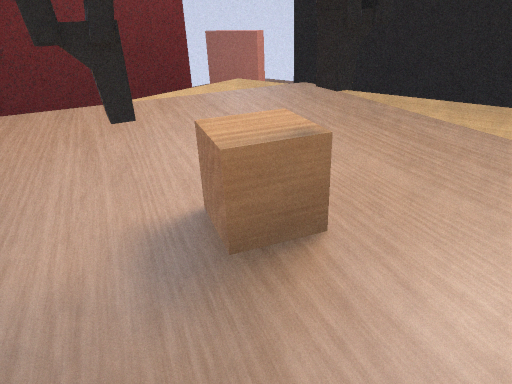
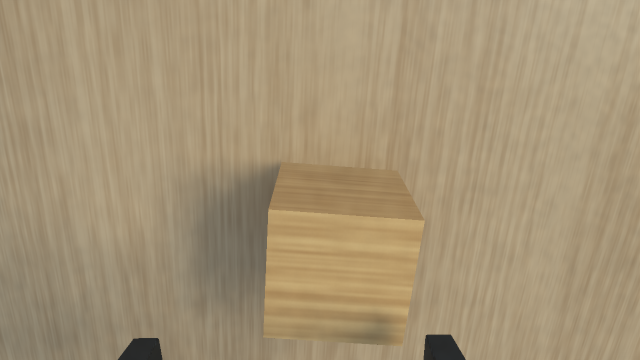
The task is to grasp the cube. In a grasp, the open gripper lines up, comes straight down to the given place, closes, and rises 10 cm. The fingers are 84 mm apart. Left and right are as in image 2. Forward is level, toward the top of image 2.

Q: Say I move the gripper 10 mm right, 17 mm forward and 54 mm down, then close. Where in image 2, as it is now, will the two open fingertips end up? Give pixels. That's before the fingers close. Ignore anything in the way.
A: (225, 233) and (422, 230)

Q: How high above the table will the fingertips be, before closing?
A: 14 mm

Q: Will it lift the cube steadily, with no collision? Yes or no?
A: Yes
